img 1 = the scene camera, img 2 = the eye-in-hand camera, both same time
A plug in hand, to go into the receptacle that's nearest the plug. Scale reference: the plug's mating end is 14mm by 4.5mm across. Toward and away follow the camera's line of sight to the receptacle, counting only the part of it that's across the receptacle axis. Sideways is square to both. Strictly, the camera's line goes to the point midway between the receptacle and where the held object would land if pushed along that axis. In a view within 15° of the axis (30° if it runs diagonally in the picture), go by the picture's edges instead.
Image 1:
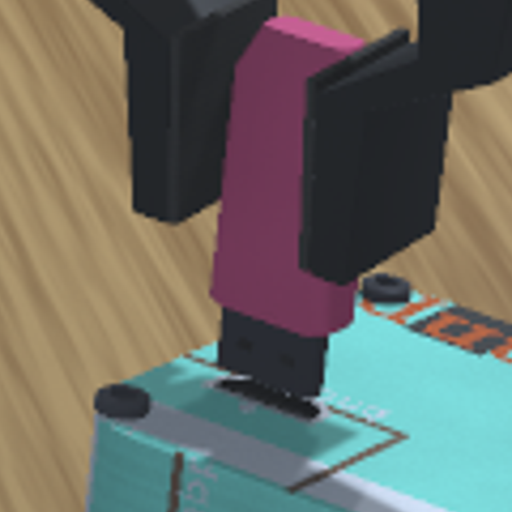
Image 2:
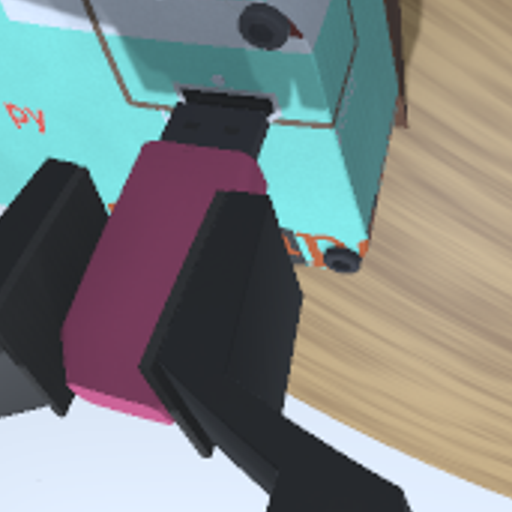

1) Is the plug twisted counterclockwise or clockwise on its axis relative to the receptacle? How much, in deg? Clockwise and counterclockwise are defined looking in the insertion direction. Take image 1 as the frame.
0°
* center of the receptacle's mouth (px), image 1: [271, 397]
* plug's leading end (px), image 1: [272, 379]
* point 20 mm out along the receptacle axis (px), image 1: [289, 247]
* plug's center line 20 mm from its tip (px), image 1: [290, 229]
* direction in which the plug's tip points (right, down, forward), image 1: [-0.18, 0.93, 0.33]
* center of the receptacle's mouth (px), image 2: [228, 104]
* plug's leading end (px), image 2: [224, 116]
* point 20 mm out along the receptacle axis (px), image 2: [184, 214]
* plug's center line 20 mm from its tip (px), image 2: [180, 229]
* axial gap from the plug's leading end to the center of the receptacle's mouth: 2.3 mm
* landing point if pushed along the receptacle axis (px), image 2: [229, 104]
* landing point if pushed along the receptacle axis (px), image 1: [270, 396]
